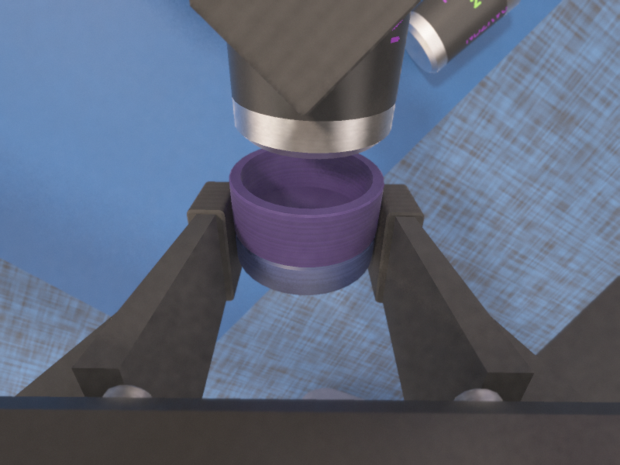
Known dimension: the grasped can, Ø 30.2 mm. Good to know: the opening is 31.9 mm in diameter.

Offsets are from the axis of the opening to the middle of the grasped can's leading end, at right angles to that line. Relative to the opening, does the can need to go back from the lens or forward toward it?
Back from the lens, 9.1 mm.
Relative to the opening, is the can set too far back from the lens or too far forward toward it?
Too far forward toward the lens, 9.1 mm.
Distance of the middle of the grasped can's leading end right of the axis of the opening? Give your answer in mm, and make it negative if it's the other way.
1.0
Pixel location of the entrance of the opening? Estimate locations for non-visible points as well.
(306, 172)
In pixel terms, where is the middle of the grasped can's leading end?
(312, 130)
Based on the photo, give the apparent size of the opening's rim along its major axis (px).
132 px
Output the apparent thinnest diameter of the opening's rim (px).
63 px
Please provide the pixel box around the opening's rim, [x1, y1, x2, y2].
[240, 146, 372, 208]
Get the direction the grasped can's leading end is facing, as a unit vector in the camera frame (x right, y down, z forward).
[-0.03, 0.80, 0.60]
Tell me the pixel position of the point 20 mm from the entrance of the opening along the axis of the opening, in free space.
(309, 86)
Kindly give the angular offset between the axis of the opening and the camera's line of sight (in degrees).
62°
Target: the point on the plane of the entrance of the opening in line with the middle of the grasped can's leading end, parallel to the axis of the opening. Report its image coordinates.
(310, 192)
